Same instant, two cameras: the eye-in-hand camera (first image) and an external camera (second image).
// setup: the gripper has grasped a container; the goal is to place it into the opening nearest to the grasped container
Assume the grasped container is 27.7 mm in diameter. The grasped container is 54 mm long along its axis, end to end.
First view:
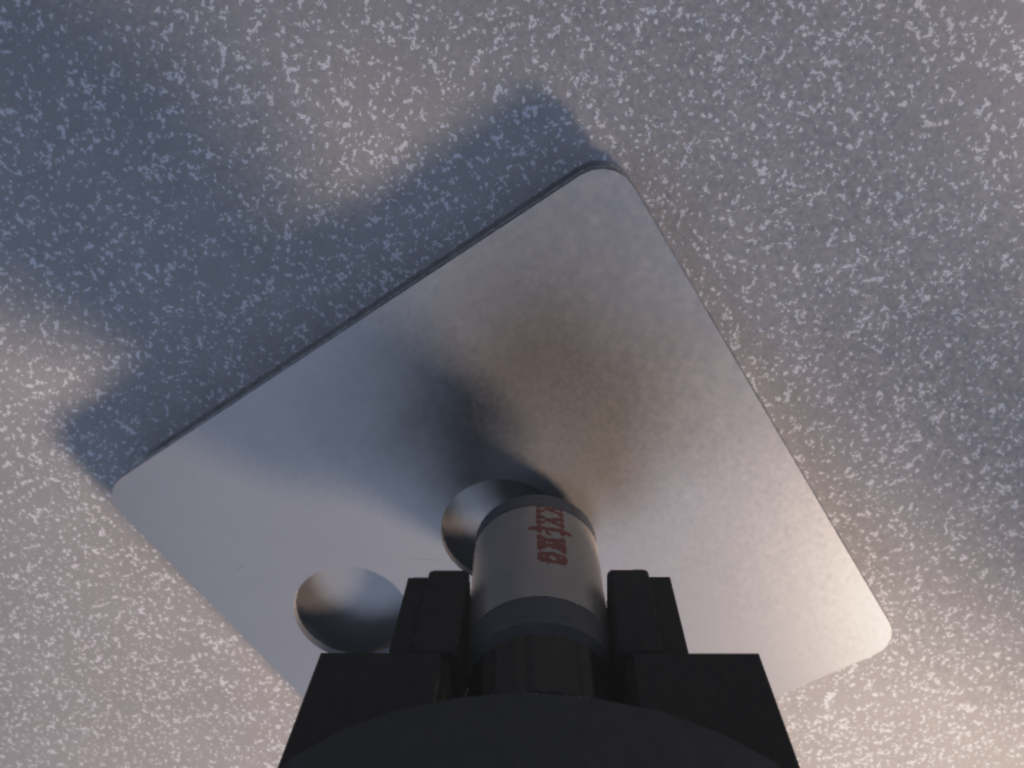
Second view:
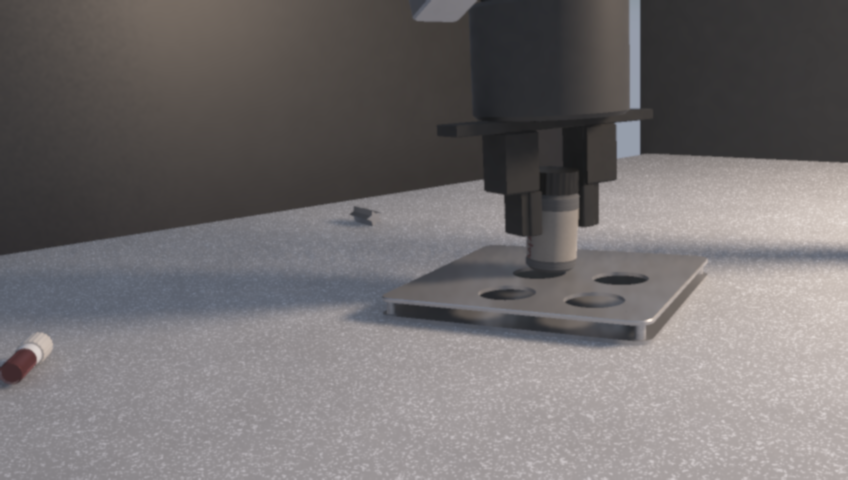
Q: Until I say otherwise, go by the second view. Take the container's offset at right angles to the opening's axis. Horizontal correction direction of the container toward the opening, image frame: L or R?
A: L
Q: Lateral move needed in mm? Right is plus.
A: -6.3 mm
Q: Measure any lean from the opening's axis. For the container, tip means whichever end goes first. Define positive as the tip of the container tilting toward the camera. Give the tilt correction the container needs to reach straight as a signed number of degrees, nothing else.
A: 2
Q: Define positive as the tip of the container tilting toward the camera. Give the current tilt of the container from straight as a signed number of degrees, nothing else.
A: -2
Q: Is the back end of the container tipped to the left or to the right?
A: right
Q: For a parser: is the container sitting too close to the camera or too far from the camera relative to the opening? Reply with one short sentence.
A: It is too far from the camera.
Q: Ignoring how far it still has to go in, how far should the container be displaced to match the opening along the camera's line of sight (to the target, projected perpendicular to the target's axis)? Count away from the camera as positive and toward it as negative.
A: -4.5 mm
